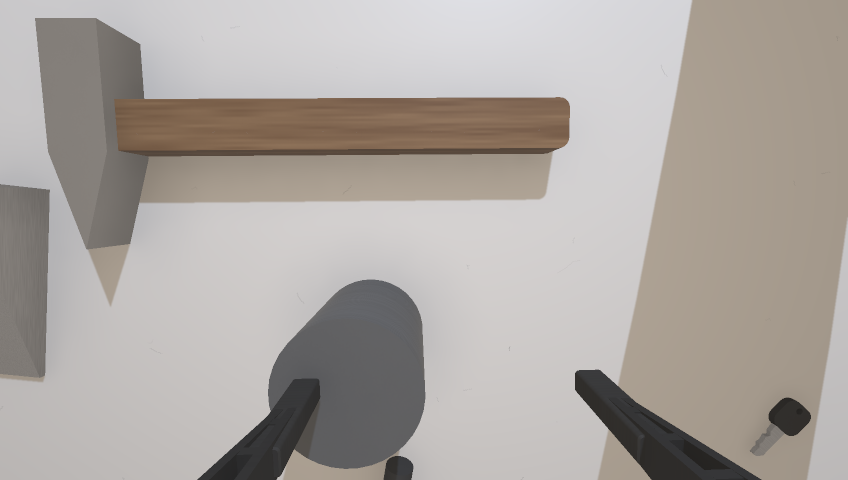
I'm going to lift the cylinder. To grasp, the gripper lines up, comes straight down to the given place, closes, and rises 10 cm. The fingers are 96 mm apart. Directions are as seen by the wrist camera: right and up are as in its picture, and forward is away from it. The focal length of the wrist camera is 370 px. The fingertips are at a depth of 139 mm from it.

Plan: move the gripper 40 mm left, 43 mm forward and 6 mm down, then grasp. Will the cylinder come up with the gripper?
Yes

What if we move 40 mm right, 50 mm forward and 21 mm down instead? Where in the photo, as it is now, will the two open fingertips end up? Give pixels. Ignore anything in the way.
(425, 390) and (611, 384)

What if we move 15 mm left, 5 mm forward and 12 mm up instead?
(284, 351) and (530, 344)
